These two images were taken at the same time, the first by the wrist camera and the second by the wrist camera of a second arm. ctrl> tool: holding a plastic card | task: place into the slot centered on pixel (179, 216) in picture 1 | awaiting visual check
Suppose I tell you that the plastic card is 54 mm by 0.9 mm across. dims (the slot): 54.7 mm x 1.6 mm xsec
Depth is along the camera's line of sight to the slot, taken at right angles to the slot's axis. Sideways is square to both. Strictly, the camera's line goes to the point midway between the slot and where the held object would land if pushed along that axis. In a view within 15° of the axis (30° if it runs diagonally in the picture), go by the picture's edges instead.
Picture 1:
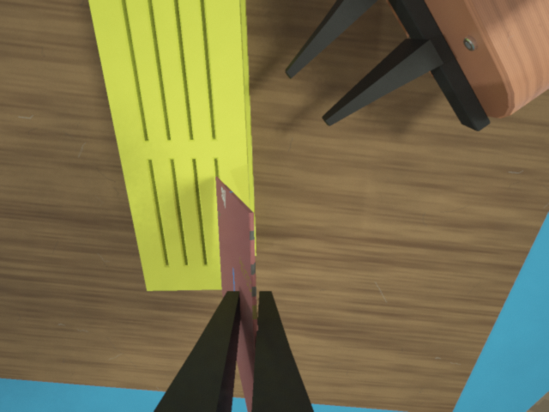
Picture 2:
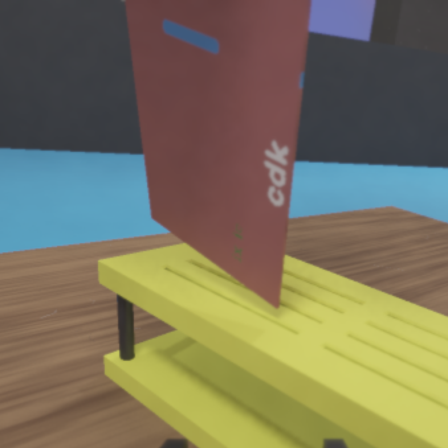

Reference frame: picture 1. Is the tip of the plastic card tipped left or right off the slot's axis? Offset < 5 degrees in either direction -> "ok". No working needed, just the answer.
left

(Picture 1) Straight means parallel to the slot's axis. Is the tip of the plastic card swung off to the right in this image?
No.

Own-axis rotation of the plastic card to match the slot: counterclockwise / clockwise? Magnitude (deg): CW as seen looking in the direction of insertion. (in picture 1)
counterclockwise, 1.2 degrees

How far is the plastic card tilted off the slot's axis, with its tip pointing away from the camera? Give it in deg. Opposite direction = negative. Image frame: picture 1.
16.3

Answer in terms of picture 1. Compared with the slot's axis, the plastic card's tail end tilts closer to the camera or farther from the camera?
closer
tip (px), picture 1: (219, 235)
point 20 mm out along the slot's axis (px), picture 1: (166, 234)
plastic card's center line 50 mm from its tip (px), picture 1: (233, 277)
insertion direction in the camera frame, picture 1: [0.00, -0.38, 0.93]
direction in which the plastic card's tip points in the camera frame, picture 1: [-0.23, -0.18, 0.96]
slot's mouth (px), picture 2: (271, 280)
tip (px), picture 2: (209, 259)
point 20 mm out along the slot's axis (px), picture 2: (277, 217)
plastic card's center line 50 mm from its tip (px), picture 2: (204, 68)
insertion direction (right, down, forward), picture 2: [-0.10, 0.90, 0.43]
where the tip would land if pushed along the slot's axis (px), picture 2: (208, 288)
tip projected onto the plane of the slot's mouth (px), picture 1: (222, 227)

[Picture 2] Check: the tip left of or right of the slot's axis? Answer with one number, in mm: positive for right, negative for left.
-18.5

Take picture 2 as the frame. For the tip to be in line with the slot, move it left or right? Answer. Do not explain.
right
